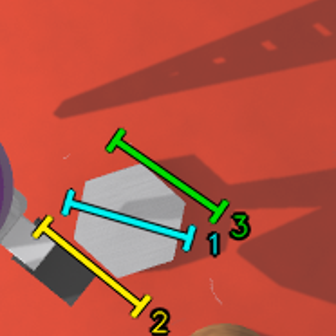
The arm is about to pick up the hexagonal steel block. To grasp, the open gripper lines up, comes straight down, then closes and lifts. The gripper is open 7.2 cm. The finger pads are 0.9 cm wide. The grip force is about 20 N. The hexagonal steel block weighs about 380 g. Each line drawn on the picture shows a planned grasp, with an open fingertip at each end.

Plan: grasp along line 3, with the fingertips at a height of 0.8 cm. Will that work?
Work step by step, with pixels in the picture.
Open fingertips: (115, 140) and (219, 211)
Way in: clear.
The fingers overlap it by 1.0 cm from their tips.
They only catch its edge, so the first finger pushes it aside.
Answer: No.
